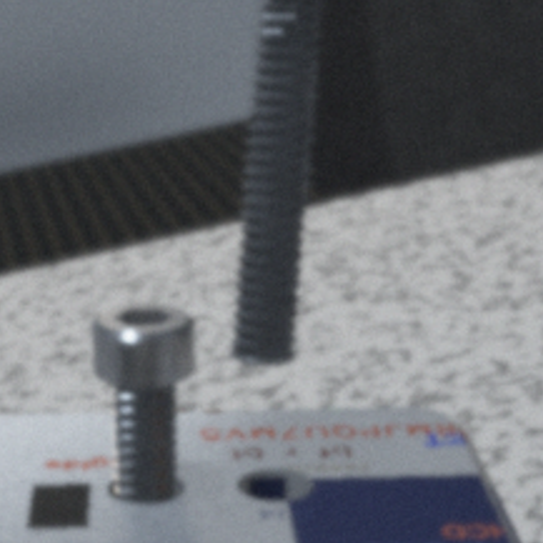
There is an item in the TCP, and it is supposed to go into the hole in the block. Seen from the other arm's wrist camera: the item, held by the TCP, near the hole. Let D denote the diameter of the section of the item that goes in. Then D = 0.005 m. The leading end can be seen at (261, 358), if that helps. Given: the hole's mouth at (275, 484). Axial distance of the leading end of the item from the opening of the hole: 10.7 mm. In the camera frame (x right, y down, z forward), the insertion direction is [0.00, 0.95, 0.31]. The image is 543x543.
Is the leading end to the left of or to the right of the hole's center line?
Left

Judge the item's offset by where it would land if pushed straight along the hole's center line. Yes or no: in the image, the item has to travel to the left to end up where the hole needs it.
No

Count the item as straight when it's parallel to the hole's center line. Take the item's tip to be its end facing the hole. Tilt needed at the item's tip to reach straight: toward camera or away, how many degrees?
Away, 5°

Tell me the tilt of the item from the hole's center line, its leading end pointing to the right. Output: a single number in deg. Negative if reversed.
-4

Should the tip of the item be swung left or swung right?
It should be swung right.
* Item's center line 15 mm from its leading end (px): (278, 160)
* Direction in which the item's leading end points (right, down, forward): [-0.07, 0.97, 0.23]
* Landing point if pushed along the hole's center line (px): (261, 488)
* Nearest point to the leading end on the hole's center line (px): (276, 355)
